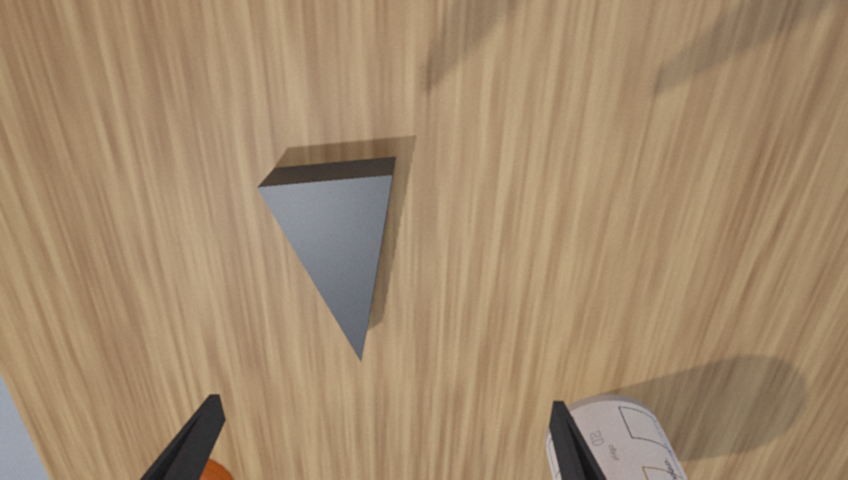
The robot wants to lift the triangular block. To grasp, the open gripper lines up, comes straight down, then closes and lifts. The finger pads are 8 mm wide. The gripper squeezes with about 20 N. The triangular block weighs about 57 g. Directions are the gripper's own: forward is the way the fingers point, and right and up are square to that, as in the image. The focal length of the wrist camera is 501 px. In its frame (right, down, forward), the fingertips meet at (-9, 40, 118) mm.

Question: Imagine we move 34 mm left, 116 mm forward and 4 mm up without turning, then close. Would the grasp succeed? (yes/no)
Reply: yes

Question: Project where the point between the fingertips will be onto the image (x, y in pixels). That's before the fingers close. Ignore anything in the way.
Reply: (331, 202)

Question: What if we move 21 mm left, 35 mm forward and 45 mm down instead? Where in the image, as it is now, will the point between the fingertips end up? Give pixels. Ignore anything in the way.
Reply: (338, 429)

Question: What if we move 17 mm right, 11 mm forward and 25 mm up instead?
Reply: (460, 297)

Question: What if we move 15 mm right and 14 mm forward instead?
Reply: (447, 370)

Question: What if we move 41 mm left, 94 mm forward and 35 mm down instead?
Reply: (313, 304)

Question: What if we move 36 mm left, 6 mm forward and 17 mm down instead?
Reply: (252, 438)

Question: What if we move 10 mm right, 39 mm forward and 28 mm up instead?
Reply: (431, 229)

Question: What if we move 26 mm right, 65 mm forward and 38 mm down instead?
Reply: (471, 355)
